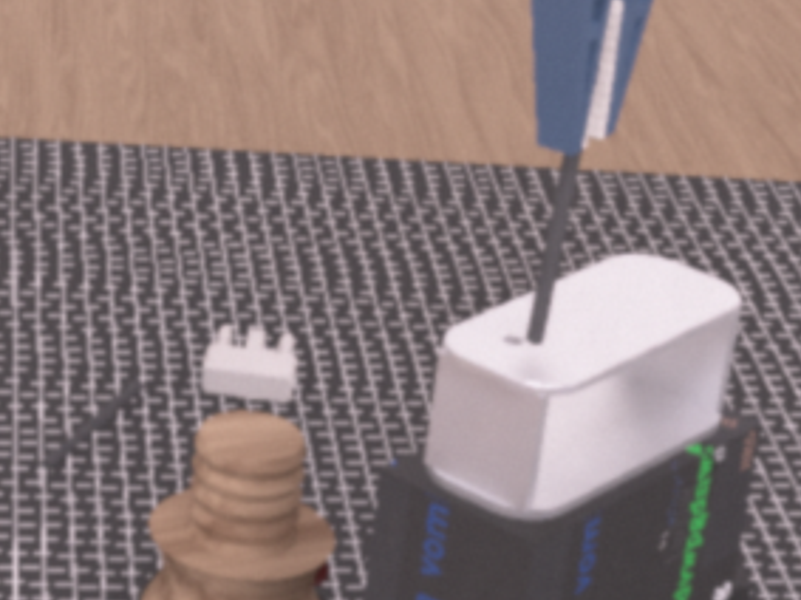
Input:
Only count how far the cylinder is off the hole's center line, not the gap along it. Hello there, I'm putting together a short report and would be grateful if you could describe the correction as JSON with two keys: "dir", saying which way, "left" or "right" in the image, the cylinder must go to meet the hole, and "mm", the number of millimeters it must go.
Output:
{"dir": "left", "mm": 4.8}
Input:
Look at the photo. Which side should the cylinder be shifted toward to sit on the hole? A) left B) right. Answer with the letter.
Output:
A
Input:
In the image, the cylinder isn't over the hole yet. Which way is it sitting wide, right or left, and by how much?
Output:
Right, 4.8 mm
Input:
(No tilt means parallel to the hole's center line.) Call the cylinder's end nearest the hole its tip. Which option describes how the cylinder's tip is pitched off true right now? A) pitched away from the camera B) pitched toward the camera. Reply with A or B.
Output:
B
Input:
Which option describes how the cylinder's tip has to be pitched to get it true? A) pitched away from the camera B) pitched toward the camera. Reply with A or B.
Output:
A
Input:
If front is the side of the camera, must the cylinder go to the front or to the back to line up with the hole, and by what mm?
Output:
To the back, 5.4 mm.
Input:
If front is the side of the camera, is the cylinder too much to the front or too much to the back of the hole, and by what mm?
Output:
Too much to the front, 5.4 mm.
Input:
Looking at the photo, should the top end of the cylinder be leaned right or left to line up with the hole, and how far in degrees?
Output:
Left, 3°
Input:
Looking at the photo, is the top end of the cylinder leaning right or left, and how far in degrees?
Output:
Right, 3°
